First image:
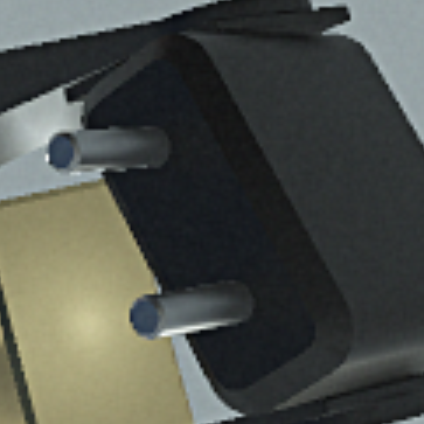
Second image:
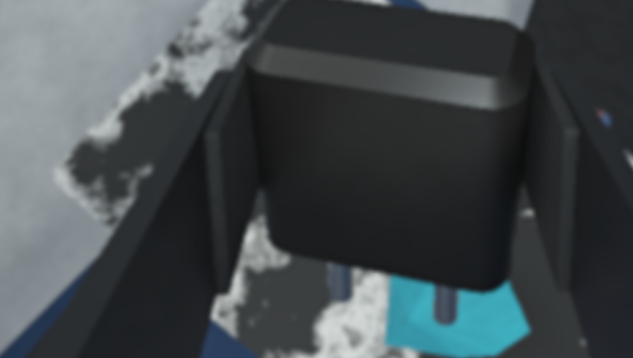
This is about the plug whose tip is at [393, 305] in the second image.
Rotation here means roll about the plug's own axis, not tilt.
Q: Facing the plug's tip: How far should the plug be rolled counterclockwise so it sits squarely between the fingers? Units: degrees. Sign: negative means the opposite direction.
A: -15
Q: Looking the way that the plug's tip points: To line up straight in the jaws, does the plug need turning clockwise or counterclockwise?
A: Counterclockwise
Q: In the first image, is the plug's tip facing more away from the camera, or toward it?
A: Toward
